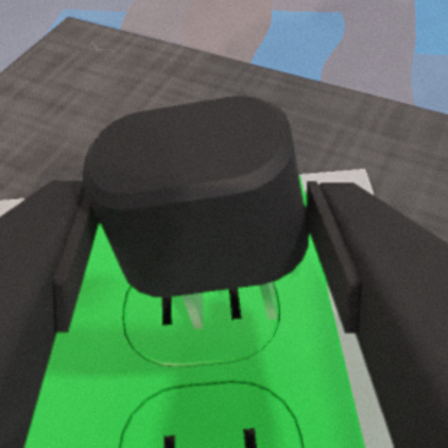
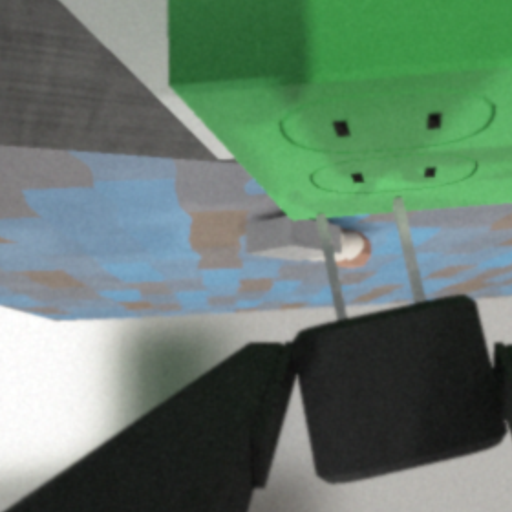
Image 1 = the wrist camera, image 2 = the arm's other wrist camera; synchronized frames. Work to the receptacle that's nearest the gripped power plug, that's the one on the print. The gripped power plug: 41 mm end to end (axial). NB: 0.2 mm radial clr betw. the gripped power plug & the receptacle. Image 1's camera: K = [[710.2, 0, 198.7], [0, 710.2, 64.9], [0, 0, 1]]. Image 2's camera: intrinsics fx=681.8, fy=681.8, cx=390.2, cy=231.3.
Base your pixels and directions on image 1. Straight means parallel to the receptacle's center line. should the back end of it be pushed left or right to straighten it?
right
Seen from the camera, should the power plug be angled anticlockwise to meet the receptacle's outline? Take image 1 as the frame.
Yes
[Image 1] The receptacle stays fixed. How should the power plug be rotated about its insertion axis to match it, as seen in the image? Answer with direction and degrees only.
counterclockwise 3 degrees
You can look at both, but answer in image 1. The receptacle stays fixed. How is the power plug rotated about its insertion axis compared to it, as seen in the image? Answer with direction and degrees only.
clockwise 3 degrees
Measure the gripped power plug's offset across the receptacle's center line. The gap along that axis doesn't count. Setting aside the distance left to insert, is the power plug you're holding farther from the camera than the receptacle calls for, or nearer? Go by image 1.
Nearer
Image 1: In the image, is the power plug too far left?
No
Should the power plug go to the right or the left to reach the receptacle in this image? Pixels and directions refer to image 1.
The left
